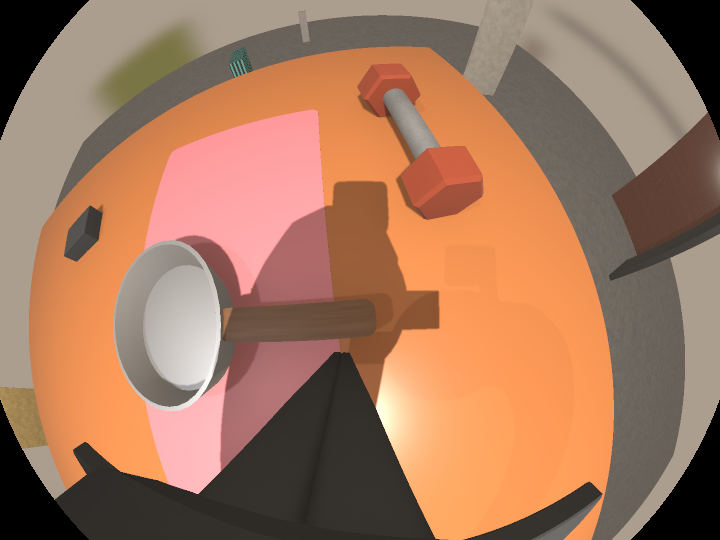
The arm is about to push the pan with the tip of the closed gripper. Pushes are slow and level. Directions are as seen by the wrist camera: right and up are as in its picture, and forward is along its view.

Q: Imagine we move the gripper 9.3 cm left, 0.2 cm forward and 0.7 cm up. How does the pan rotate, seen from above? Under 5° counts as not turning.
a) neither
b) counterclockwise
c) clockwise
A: a

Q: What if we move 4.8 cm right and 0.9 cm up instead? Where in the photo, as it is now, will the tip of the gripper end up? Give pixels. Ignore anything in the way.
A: (424, 342)

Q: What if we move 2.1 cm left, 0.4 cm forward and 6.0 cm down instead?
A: (314, 431)
